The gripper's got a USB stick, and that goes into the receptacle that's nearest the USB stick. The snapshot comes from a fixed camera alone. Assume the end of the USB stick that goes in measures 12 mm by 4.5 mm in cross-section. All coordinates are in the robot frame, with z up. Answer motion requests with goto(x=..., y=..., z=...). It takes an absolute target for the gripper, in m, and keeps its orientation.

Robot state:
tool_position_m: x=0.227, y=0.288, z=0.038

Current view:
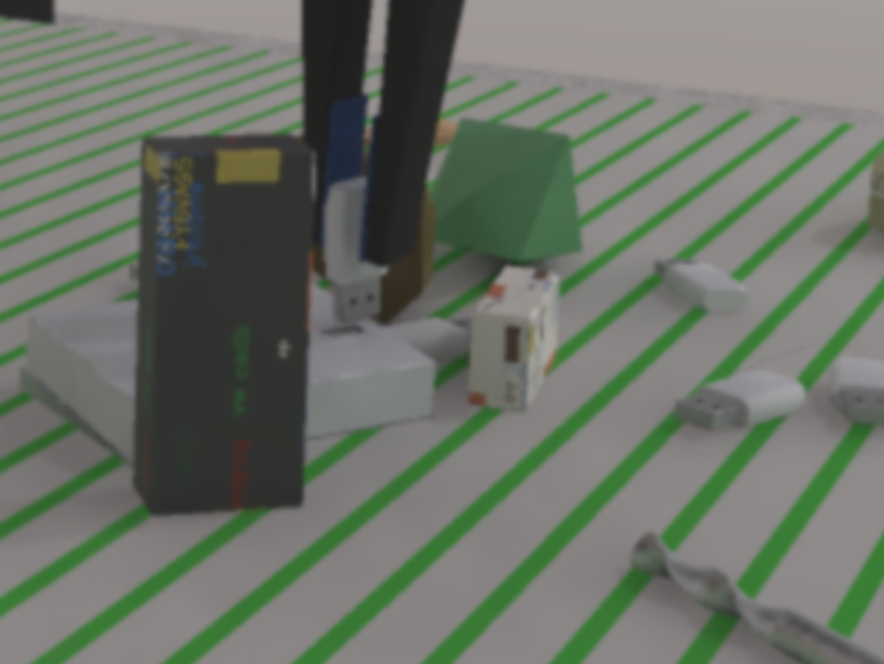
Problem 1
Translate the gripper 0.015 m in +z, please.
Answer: goto(x=0.227, y=0.288, z=0.053)
